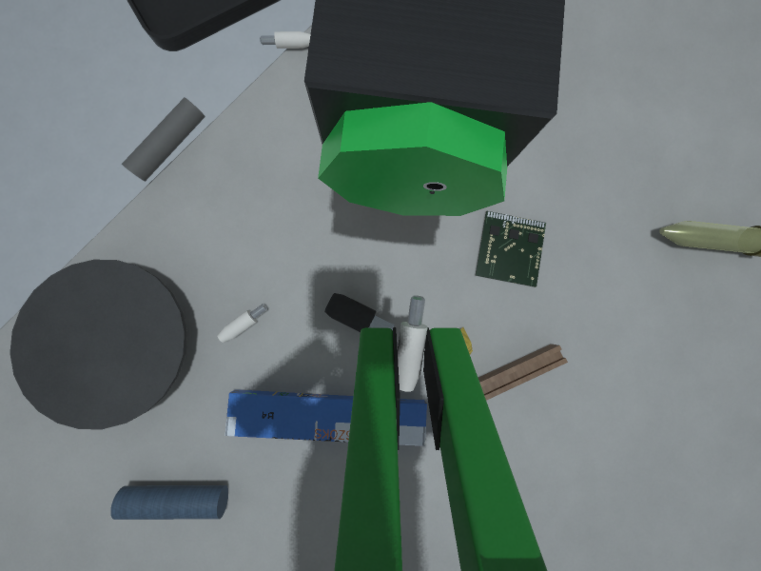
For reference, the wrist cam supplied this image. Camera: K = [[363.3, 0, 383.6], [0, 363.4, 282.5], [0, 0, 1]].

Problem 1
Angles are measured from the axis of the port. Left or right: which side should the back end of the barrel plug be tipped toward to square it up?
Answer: Right

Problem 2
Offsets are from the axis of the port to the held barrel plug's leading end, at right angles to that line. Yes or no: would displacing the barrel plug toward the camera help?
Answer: Yes

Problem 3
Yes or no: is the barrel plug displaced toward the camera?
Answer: No

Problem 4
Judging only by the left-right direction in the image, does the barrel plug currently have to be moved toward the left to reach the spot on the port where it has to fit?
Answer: No

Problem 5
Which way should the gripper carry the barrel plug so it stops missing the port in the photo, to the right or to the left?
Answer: It should carry it to the right.

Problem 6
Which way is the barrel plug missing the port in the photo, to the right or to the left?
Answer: It's missing it to the left.

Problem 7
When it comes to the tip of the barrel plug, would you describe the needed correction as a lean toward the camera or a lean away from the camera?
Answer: Away

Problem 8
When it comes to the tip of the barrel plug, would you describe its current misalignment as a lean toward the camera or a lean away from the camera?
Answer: Toward

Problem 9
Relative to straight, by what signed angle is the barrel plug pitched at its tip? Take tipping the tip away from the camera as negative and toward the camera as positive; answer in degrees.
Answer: +13°
